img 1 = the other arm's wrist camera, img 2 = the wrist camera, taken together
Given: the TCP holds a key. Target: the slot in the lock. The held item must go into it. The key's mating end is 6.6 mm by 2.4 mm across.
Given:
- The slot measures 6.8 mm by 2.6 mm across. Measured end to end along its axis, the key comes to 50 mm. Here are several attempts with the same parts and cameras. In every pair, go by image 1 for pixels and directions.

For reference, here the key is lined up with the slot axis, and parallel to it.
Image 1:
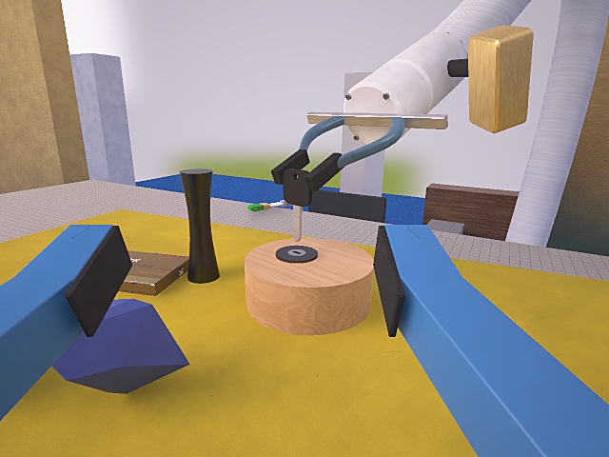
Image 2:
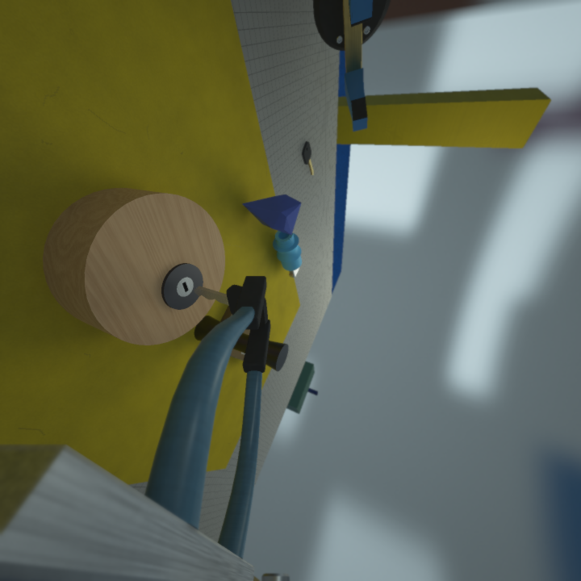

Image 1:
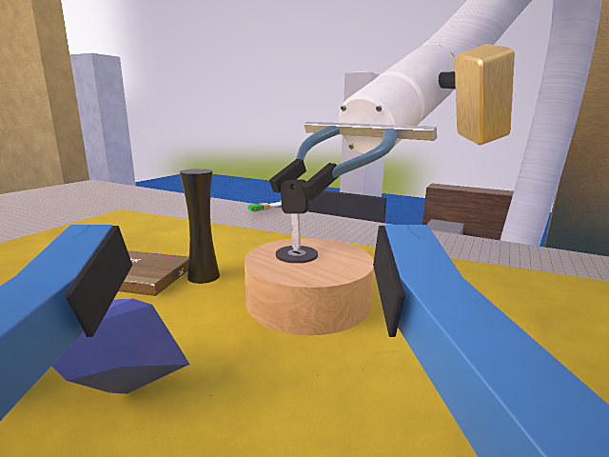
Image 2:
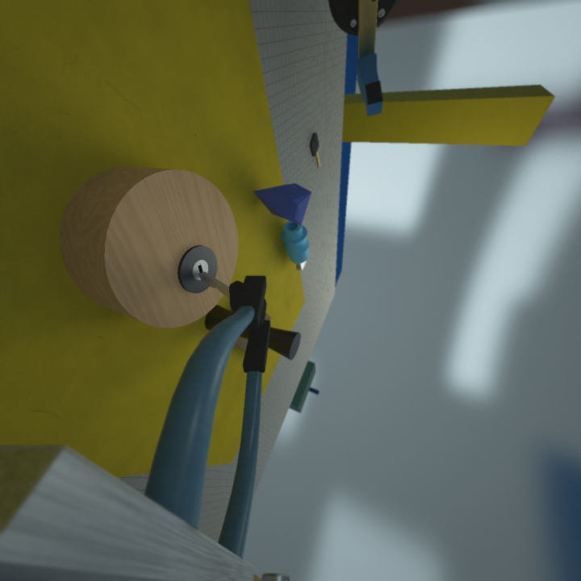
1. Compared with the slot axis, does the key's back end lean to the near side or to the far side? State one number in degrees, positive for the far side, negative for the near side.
14
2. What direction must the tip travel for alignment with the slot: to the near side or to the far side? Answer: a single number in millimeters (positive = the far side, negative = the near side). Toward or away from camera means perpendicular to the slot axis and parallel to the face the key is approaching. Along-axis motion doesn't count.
-2.6
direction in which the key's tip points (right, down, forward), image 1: [0.04, 1.00, 0.07]

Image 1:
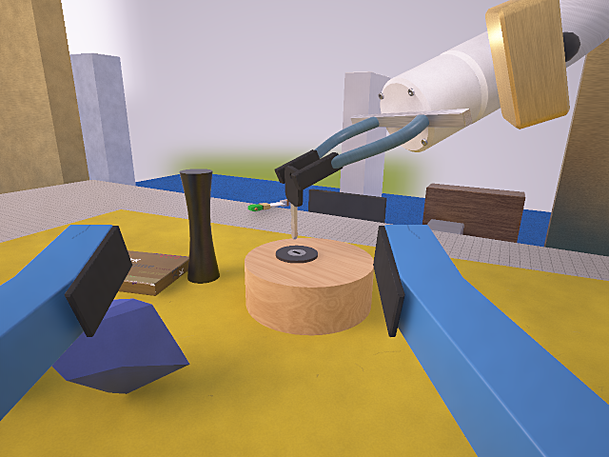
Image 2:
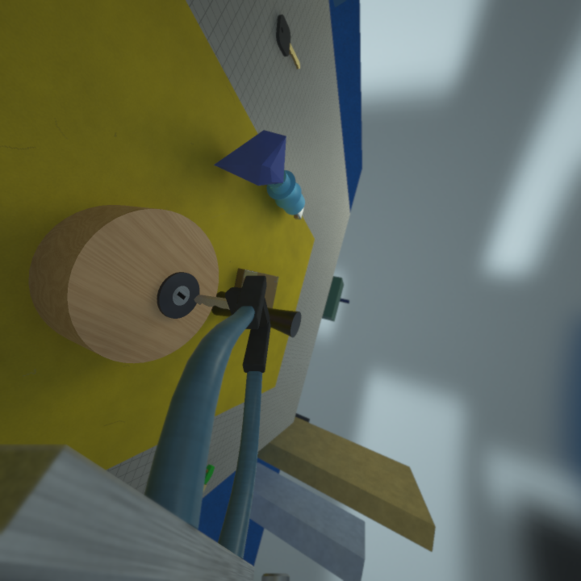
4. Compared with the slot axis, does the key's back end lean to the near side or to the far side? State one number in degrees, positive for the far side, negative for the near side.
-6
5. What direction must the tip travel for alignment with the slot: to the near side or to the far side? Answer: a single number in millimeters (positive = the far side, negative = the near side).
-0.6
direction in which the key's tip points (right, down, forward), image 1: [0.00, 0.92, 0.39]

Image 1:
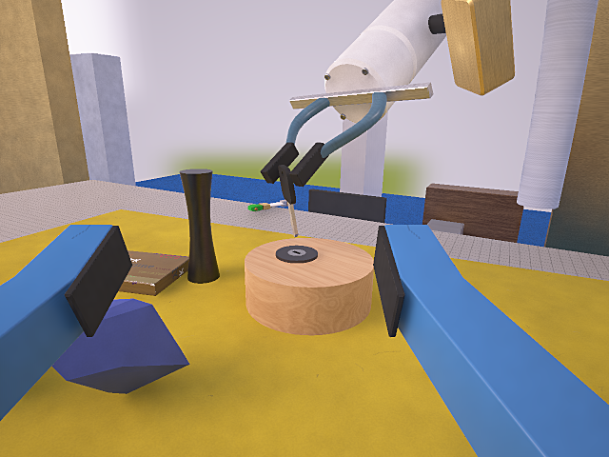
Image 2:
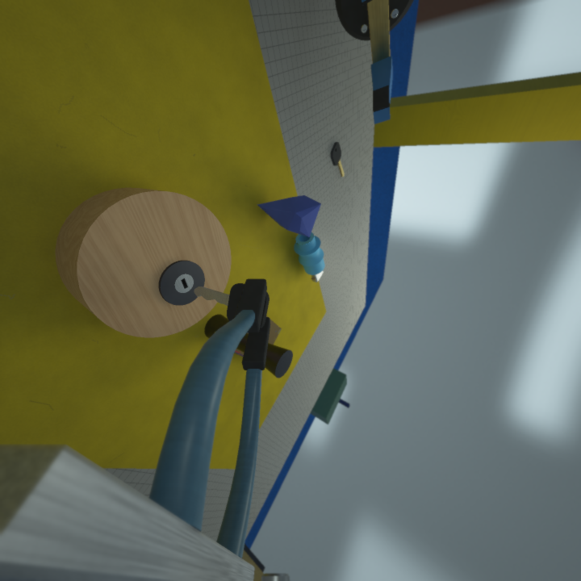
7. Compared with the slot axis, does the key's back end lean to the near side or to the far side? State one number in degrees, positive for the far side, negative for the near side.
-5
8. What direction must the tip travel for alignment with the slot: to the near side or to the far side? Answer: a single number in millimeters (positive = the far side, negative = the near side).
-1.1
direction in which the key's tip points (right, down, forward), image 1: [0.15, 0.91, 0.38]

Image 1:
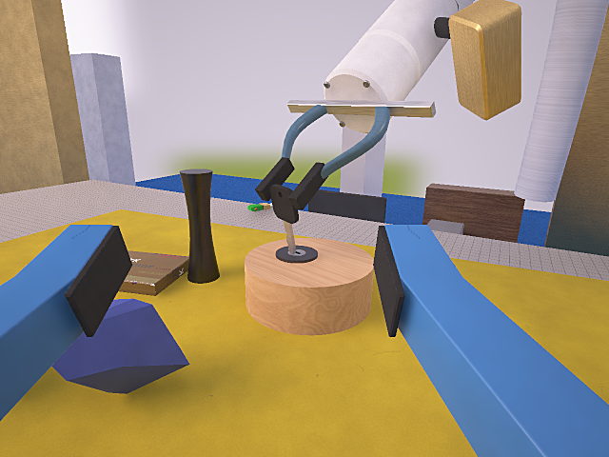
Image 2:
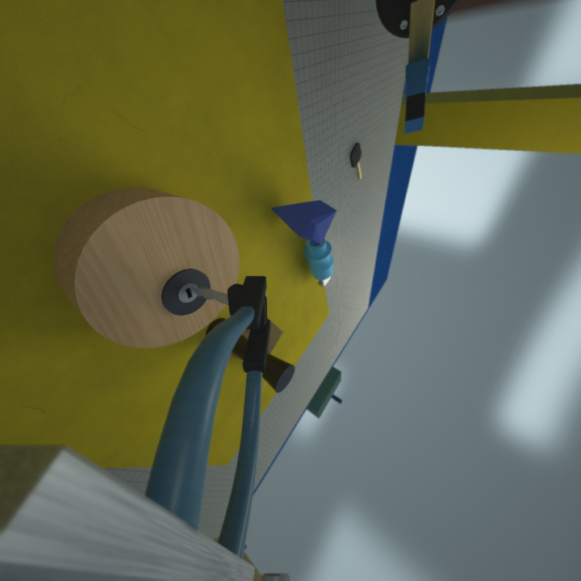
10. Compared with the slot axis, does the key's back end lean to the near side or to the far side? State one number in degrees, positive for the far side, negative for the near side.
-10
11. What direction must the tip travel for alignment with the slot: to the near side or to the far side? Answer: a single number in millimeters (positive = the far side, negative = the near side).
3.0
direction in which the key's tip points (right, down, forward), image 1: [0.13, 0.88, 0.46]
